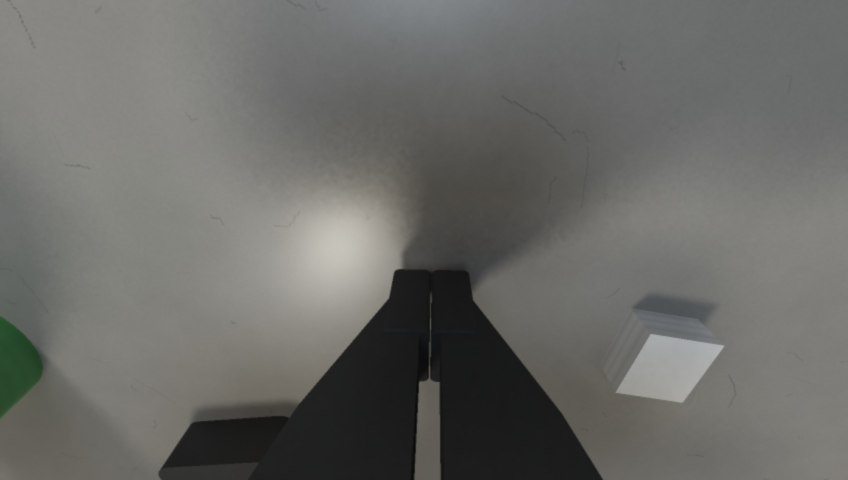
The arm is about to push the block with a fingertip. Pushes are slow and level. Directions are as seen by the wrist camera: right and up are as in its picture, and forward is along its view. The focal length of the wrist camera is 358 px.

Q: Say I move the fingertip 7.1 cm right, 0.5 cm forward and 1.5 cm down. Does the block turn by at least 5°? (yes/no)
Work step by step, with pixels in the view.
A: The push goes from [431, 292] to [666, 339].
In the view, it goes mostly right.
The center of mass is at [656, 355].
The push's line passes above the center of mass.
Pushing right, above the center of mass, turns it clockwise.
Answer: yes
